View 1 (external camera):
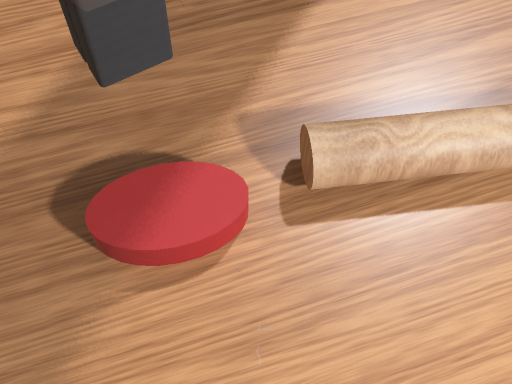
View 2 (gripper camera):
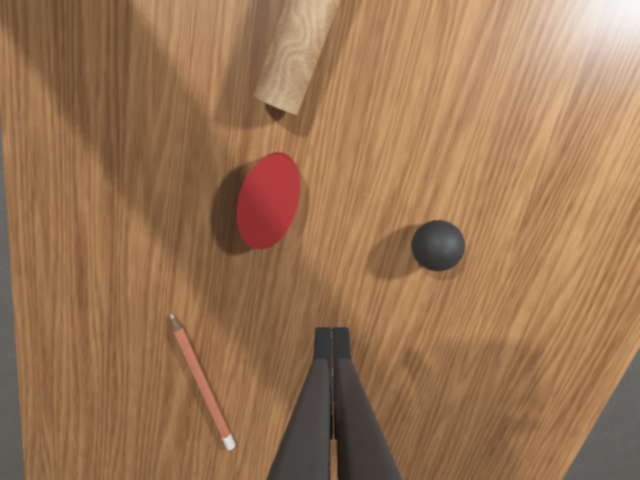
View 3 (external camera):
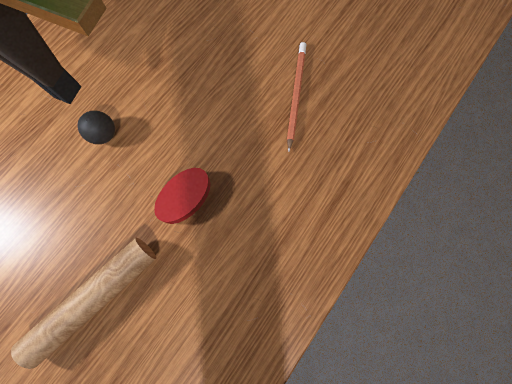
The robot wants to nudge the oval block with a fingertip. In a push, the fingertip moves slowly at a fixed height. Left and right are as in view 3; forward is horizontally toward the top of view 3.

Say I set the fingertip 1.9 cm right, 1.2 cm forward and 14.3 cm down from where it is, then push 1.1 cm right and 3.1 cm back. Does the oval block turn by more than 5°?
No.
